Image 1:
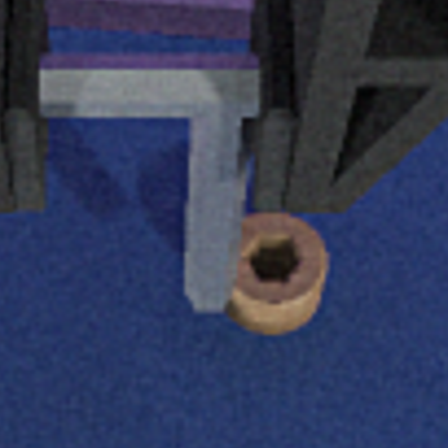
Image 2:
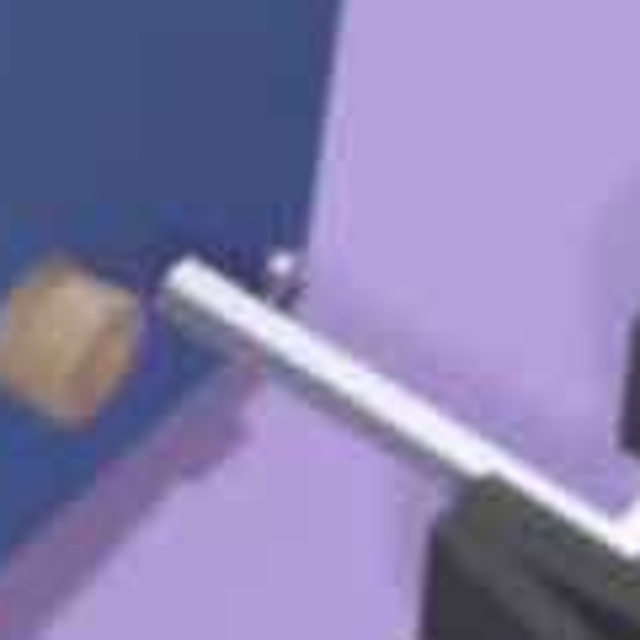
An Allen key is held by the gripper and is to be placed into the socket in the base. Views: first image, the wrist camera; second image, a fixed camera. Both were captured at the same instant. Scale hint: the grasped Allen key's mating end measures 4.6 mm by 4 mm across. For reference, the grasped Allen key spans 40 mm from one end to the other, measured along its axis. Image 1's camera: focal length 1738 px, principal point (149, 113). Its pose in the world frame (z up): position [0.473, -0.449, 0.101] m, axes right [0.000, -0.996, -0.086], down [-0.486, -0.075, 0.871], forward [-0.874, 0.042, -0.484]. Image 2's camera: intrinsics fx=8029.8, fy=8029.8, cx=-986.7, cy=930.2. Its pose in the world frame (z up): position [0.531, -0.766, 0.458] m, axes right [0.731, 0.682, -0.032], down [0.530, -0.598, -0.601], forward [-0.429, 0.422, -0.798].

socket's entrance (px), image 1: (273, 257)
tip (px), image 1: (209, 291)
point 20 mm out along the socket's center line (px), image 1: (288, 158)
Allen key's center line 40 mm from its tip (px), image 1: (226, 69)
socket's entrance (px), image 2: (101, 364)
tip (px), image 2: (173, 285)
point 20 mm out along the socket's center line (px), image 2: (332, 510)
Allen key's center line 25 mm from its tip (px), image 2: (465, 468)
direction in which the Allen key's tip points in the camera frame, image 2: [-0.73, -0.53, 0.43]
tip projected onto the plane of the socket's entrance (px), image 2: (157, 275)
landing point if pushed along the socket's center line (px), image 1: (208, 297)
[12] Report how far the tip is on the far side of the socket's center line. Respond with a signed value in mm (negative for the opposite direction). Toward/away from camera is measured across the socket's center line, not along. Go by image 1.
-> -4.8
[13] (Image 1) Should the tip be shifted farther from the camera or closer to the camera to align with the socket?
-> farther
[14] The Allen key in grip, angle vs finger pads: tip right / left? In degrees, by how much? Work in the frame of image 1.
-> 0°
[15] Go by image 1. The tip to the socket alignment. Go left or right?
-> right
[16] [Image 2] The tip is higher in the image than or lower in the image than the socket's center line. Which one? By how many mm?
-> higher, 7.2 mm
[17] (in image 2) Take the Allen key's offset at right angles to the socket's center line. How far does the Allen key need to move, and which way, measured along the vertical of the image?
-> 7.2 mm toward the bottom
